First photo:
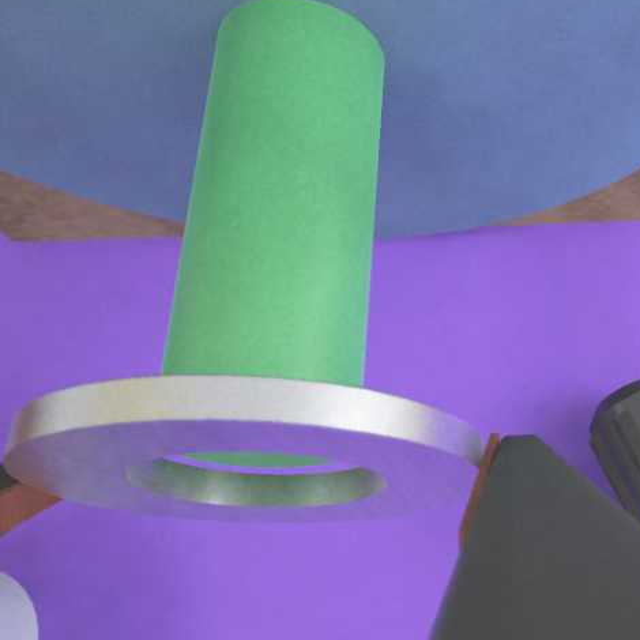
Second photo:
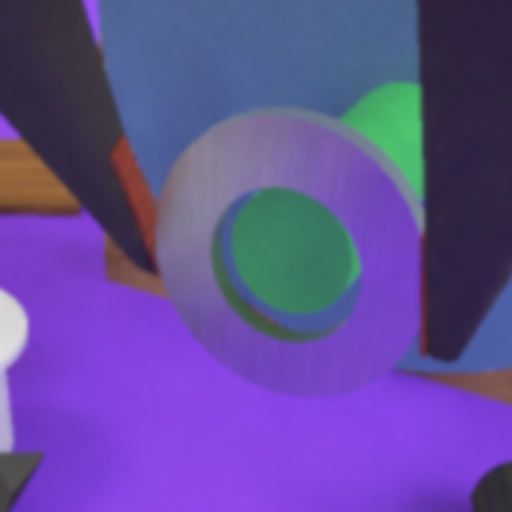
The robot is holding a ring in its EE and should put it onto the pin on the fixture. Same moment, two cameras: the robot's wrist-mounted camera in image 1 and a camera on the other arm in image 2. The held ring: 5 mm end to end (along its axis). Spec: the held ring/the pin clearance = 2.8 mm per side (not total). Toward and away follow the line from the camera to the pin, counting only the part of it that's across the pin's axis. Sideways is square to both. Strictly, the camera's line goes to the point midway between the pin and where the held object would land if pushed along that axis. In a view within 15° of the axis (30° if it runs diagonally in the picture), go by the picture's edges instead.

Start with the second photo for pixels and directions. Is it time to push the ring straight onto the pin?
Yes. It's lined up and straight, so push it straight on.
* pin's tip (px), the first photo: x=258, y=444
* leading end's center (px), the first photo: x=266, y=446
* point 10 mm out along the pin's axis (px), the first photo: x=248, y=526
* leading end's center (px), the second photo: x=294, y=257
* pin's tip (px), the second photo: x=290, y=253
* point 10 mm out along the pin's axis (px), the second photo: x=267, y=277
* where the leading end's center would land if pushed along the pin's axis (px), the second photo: x=294, y=257
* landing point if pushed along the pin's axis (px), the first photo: x=266, y=445
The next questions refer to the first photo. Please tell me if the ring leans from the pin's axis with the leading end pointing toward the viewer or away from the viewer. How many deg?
0°
